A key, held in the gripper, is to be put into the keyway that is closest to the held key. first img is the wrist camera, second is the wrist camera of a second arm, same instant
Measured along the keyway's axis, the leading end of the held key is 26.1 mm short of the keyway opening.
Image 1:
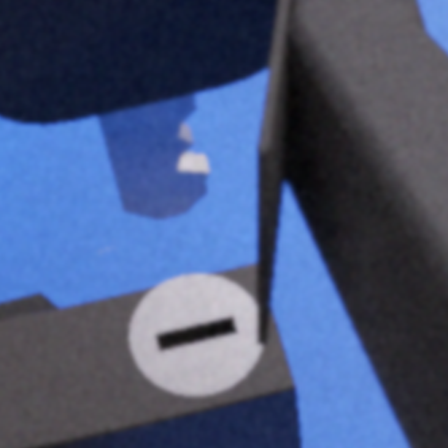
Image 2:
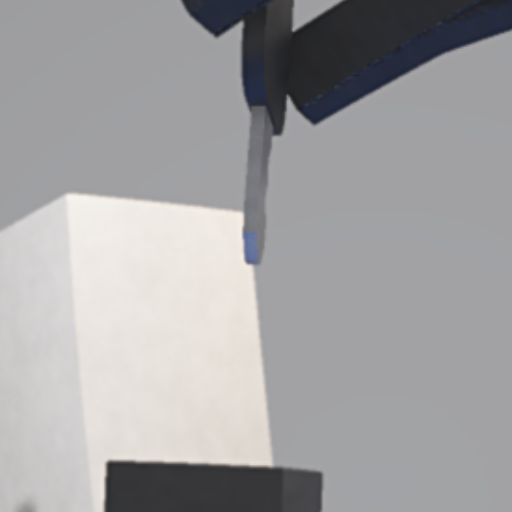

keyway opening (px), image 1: [196, 333]
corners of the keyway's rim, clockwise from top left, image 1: [154, 334], [233, 315], [238, 333], [159, 352]
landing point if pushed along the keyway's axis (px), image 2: [241, 467]
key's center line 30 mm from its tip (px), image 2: [268, 48]

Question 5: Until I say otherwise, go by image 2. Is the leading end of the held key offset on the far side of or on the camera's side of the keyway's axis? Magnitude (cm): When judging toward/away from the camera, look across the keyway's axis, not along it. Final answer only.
far side, 0.03 cm

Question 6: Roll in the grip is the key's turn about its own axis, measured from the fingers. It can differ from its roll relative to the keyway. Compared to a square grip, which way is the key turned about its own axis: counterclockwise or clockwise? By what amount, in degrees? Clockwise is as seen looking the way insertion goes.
counterclockwise, 18°
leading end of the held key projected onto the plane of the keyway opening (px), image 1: [195, 325]
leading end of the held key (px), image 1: [169, 209]

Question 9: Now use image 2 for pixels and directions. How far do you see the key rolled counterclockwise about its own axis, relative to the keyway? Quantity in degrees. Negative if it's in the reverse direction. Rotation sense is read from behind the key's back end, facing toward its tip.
0
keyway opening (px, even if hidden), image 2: [248, 467]
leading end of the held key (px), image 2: [252, 263]
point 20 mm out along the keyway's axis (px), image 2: [257, 309]
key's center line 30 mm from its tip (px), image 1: [128, 17]
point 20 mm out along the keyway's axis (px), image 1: [177, 249]
